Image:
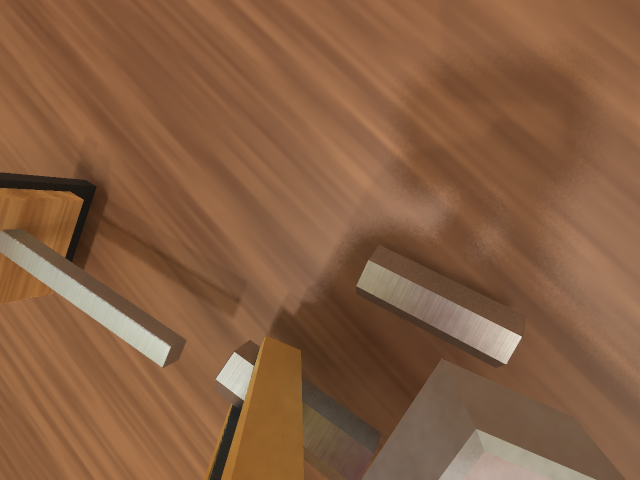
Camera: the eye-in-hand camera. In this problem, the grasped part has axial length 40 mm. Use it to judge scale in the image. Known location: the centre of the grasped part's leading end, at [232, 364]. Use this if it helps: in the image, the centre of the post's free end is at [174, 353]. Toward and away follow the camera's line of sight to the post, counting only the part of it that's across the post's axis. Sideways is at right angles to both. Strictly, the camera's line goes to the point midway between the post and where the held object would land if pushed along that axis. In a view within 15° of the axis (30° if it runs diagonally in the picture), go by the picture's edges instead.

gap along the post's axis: 13.1 mm
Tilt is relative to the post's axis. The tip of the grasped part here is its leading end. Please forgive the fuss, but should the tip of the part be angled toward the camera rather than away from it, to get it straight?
No
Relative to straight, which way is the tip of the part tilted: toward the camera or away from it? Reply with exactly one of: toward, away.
toward
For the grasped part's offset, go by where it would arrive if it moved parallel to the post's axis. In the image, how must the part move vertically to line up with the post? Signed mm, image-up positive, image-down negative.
-5.5 mm
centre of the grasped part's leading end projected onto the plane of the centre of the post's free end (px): [192, 338]
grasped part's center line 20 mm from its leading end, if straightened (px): [297, 408]
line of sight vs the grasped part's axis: 75 deg
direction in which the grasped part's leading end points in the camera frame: [-0.83, -0.50, 0.25]
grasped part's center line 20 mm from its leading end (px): [295, 411]
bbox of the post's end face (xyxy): [162, 339, 187, 368]
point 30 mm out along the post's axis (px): [272, 421]
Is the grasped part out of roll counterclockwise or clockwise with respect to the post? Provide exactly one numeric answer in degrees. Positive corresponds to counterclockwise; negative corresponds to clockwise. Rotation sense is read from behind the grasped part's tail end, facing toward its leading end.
-24
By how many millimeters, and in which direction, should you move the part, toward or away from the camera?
3.4 mm toward the camera
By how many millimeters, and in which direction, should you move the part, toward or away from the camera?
3.4 mm toward the camera
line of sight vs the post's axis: 67 deg
